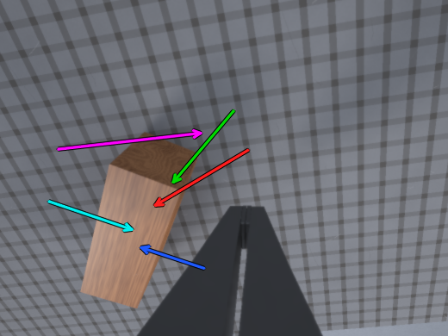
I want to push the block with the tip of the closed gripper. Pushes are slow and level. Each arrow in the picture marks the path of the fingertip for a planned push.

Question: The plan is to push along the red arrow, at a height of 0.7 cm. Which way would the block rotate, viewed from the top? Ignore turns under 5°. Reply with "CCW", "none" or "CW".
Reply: CCW
